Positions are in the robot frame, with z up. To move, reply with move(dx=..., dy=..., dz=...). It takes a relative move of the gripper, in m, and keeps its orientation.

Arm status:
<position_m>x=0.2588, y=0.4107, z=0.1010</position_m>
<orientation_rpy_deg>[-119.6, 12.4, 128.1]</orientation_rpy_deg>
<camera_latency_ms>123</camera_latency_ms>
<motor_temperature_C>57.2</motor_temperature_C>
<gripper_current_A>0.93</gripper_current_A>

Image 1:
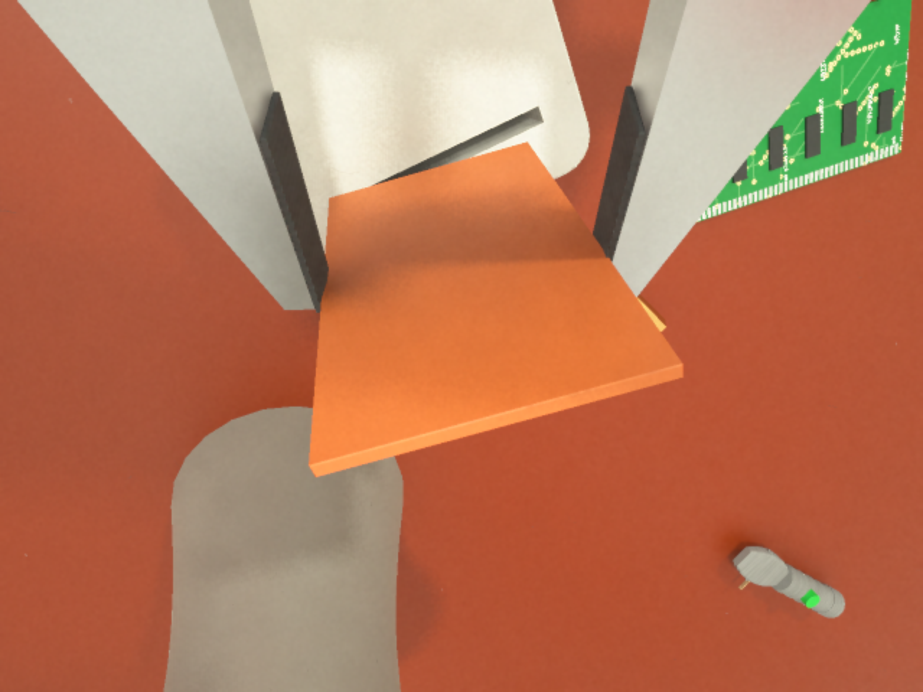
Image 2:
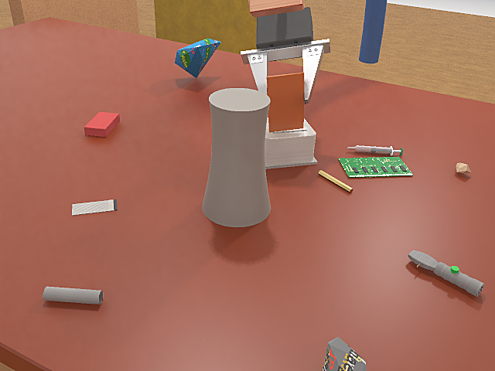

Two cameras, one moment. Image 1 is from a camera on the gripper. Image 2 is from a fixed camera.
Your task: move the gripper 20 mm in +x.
move(dx=0.0200, dy=0.0000, dz=0.0000)
